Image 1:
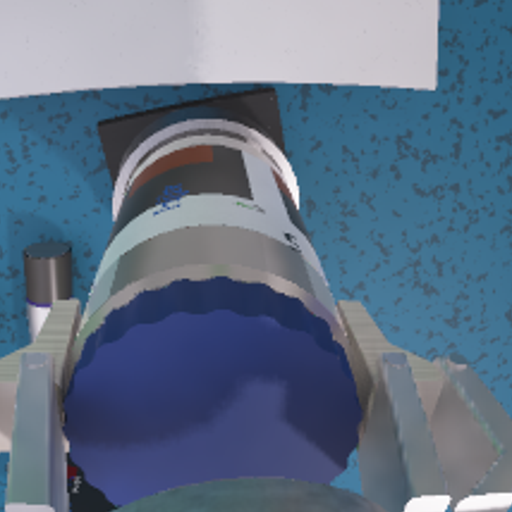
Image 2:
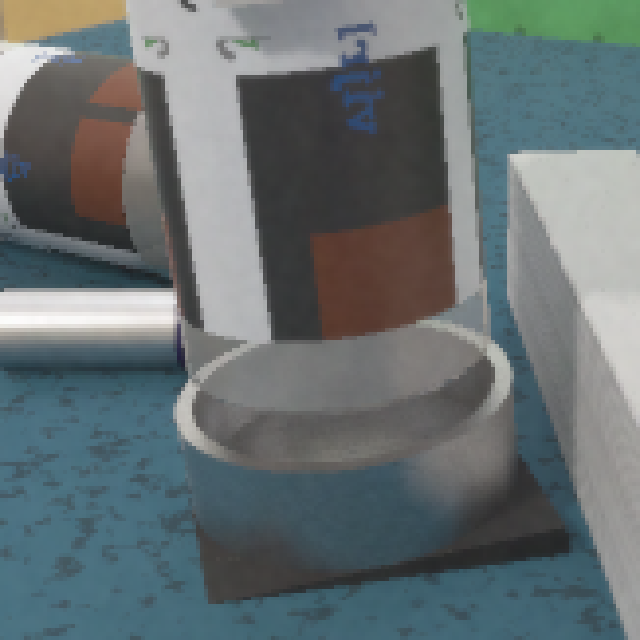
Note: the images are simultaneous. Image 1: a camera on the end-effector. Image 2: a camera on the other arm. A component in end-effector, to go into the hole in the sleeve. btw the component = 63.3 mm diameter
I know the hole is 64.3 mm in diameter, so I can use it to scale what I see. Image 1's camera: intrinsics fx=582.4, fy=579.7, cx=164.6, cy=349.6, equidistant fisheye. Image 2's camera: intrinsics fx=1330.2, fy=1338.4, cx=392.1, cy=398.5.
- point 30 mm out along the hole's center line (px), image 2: (324, 252)
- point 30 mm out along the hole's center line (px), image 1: (212, 242)
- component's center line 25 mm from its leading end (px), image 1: (209, 244)
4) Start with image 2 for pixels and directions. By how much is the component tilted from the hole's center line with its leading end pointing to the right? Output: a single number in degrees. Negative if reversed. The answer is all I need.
-1
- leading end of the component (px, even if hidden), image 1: (208, 216)
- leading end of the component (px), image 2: (339, 355)
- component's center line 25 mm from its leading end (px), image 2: (326, 240)
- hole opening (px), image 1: (206, 209)
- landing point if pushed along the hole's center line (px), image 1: (207, 209)
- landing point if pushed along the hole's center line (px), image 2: (344, 385)
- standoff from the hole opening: 7.1 mm
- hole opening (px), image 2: (343, 385)
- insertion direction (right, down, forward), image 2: [0.11, 0.88, 0.45]
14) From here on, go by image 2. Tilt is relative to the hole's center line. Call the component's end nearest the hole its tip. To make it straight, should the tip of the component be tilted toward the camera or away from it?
The tip should be tilted 3° away from the camera.
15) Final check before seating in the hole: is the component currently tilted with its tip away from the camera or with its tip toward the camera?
It is tilted with its tip 3° toward the camera.
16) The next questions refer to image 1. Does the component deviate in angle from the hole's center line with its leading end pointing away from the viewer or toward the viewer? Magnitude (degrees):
away, 1 deg
